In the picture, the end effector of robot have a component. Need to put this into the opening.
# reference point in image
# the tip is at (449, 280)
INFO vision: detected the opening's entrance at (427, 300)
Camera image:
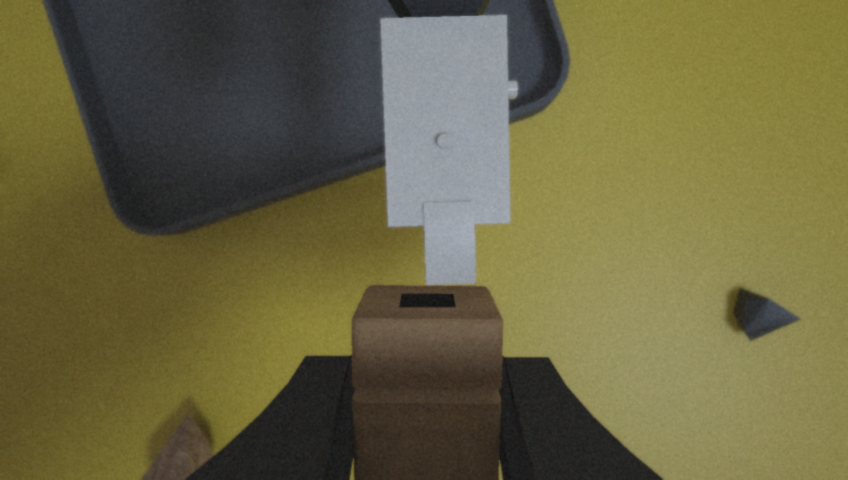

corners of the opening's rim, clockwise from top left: (401, 293), (453, 293), (456, 307), (398, 307)

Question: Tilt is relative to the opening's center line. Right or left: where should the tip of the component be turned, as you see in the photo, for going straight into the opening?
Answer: left

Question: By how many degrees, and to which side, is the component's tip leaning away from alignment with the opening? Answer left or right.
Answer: 2 degrees, right
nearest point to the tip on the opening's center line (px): (427, 281)

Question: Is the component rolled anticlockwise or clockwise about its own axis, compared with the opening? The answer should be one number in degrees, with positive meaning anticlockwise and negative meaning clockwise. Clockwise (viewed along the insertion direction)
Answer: +1
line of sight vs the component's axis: 81°
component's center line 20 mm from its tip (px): (445, 136)
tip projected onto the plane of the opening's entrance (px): (449, 298)

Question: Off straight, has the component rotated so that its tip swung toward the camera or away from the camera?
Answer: Toward the camera

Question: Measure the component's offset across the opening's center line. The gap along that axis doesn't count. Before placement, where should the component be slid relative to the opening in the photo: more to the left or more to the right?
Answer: It should be slid more to the left.

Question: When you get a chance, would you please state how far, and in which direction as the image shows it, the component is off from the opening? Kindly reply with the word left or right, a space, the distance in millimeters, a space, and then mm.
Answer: right 3 mm
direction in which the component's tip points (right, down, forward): [0.03, 1.00, 0.09]

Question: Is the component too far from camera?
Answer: Yes

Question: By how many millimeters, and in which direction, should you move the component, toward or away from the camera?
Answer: 1 mm toward the camera

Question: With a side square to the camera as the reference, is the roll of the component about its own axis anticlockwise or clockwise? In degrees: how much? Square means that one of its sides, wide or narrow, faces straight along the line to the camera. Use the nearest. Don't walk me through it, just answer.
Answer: 3° anticlockwise
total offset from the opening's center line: 3 mm
